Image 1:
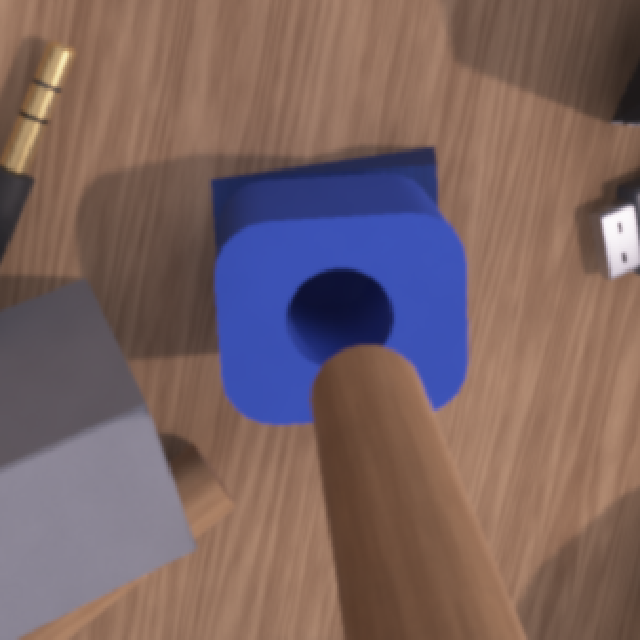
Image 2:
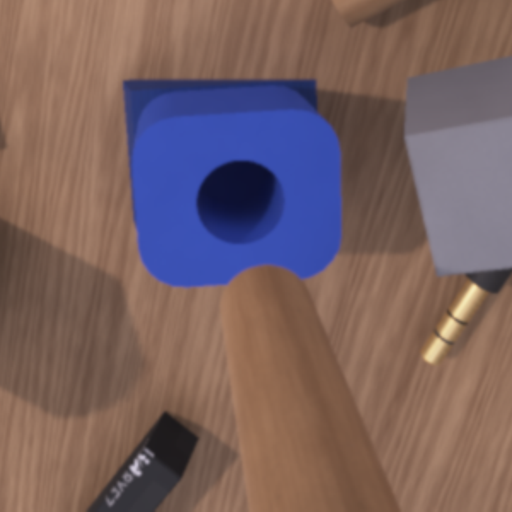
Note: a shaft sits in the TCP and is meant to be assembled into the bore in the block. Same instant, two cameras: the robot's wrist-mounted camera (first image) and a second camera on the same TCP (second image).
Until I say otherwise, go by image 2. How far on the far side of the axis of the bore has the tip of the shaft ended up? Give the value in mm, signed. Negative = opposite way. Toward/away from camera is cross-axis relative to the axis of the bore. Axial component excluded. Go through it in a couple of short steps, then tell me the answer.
Image 2: leading end at (265,307), bore at (240,202)
Image 1: leading end at (366,397), bore at (340,319)
Let g be the gap along the axis, d the offset away from image 2's camera, and s the offset to the right in image 2
s ≈ -1.1 mm
In image 2 it looks 21.1 mm out along the axis: 0.35 g + 0.94 d + 0.01 s = 21.1
In image 1 it looks 13.0 mm out along the axis: 0.41 g - 0.91 d + 0.02 s = 13.0
Solving: g = 44.7 mm, d = 5.8 mm
=> +5.8

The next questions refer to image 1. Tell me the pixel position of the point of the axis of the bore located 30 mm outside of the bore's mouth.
(357,387)

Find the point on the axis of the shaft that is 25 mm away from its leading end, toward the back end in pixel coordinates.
(391,490)

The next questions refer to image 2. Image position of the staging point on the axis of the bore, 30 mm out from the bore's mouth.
(254,249)

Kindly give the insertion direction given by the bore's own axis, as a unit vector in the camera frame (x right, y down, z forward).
[-0.02, -0.20, 0.98]

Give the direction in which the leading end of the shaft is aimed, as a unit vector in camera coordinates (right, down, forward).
[-0.02, -0.20, 0.98]

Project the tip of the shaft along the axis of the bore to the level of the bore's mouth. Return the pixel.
(242,224)

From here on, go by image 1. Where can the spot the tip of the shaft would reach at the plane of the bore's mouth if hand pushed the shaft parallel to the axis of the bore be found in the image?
(337,292)

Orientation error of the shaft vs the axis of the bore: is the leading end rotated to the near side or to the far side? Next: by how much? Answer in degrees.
0°
